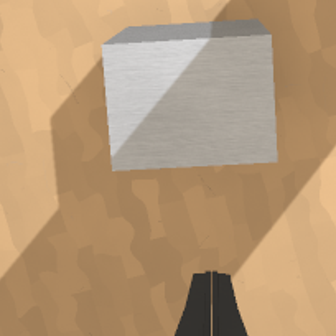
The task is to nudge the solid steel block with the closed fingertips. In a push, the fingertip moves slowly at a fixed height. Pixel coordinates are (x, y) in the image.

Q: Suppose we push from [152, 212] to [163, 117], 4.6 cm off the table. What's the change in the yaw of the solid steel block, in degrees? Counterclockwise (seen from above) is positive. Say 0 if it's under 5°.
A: -12
